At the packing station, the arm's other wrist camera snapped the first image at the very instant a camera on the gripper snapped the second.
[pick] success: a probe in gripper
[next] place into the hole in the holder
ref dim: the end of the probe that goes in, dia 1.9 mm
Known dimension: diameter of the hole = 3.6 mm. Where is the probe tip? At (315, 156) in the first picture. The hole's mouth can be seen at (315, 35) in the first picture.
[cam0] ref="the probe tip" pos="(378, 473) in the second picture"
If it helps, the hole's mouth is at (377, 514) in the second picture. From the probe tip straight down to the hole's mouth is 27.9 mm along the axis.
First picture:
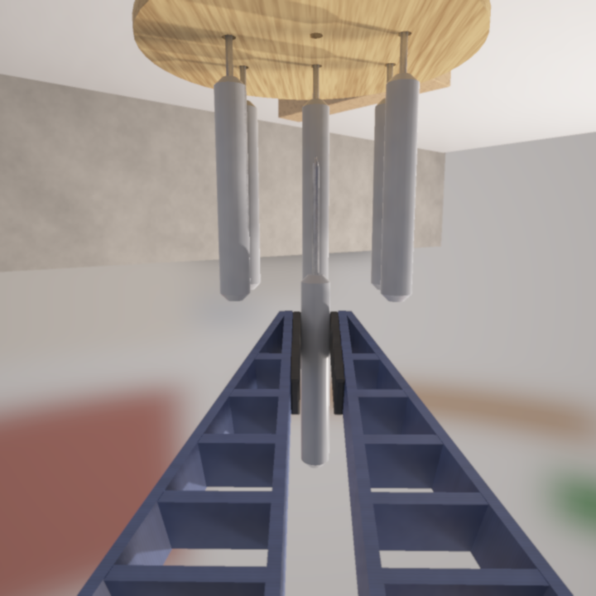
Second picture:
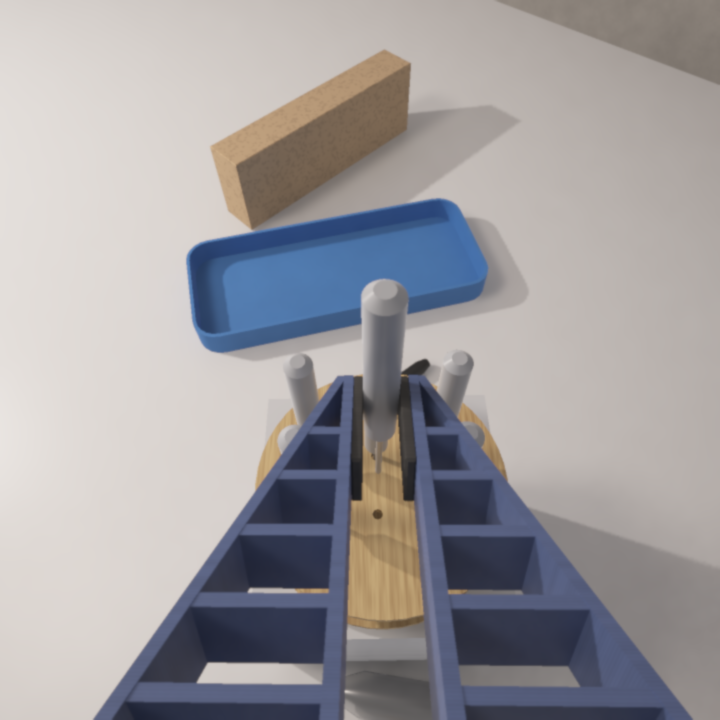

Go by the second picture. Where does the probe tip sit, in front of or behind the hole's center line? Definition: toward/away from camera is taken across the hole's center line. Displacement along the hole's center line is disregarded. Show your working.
The second picture: tip at (378, 473), hole at (377, 514)
The first picture: tip at (315, 156), hole at (315, 35)
Let g be the gap along the axis, d the offset away from the second picture's camera, and s the offset to the right in the second picture
s ≈ -0.4 mm
In the second picture it looks 11.9 mm out along the axis: 0.28 g + 0.96 d = 11.9
In the first picture it looks 27.6 mm out along the axis: 0.93 g + 0.36 d - 0.02 s = 27.6
Solving: g = 28.0 mm, d = 4.2 mm
Answer: behind
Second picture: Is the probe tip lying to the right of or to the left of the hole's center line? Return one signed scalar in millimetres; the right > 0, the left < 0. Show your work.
Tip at (378, 473), hole at (377, 514)
Gap along the axis ≈ 27.9 mm
Pushed straight in, it lands at (377, 502)
Its miss has a component of 1.2 px to the left
Scale that way ≈ 2.87 px/mm
Offset = 1.2 / 2.87 = 0.4 mm
Answer: -0.4
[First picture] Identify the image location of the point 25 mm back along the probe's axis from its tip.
(315, 251)
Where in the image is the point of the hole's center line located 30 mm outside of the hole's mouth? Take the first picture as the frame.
(315, 162)
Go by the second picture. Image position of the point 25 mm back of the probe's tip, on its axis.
(379, 440)
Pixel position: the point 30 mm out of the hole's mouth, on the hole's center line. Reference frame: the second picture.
(379, 484)
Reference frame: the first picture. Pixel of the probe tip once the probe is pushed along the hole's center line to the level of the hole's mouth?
(316, 42)
